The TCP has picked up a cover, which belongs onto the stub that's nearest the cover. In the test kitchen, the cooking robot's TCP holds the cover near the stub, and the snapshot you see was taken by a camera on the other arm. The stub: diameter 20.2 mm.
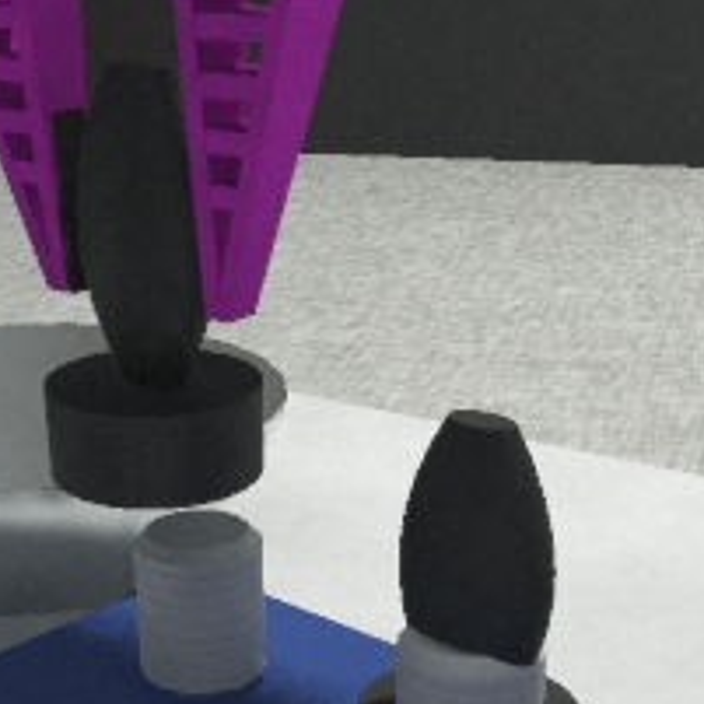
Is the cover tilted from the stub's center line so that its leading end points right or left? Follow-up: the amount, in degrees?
1 deg left
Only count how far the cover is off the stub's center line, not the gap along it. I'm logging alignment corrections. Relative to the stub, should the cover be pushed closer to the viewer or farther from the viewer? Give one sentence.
It should be pushed farther from the viewer.
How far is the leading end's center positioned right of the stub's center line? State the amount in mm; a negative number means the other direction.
-5.4
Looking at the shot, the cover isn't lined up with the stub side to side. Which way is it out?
Left
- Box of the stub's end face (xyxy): [145, 509, 248, 549]
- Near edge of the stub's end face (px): [198, 548]
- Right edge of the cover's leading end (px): [263, 466]
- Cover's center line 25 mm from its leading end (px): [149, 297]
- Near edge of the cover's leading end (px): [158, 510]
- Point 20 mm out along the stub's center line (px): [191, 403]
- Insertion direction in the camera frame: [0.01, 0.88, 0.48]
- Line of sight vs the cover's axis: 69 deg
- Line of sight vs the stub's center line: 68 deg
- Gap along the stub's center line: 13.4 mm
